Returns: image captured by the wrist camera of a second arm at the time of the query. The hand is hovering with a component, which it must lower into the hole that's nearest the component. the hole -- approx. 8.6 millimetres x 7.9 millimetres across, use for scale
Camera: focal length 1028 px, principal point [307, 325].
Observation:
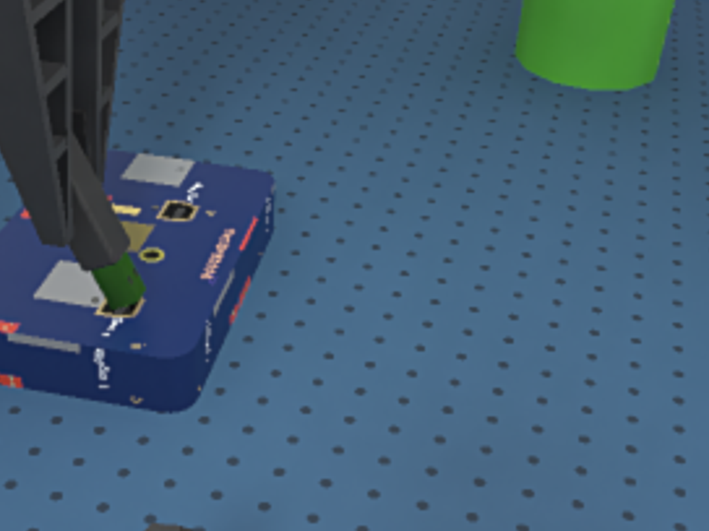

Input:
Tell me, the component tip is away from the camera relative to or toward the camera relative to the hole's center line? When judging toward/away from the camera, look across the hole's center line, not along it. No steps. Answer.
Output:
Toward

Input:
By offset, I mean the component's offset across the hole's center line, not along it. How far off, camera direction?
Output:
2.9 mm too close to the camera.

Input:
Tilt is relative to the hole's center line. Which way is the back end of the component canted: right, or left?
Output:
It's canted left.

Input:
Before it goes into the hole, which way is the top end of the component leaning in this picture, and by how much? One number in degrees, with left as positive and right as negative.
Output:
22°

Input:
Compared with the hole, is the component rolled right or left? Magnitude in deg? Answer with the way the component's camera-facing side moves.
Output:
Can't tell exactly from this view: somewhere between 11° left and 21° right. I'd look again from closer, or from another side.

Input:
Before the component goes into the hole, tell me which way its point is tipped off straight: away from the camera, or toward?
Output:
Toward

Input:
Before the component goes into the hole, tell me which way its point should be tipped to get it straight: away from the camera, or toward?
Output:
Away

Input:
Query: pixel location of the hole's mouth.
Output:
[121, 304]

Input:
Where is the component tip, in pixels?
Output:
[130, 298]

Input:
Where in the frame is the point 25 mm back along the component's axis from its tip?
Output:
[82, 210]

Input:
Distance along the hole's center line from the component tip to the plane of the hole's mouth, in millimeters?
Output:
3.7 mm

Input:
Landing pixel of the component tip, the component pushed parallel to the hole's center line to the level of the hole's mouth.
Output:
[131, 311]

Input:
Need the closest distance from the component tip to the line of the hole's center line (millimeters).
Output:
3.7 mm
